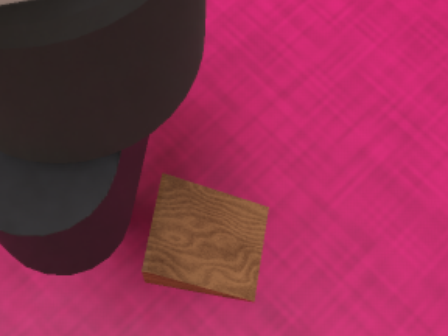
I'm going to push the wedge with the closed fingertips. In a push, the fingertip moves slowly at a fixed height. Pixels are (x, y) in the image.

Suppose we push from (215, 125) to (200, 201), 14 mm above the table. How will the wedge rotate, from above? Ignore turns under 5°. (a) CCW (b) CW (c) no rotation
c
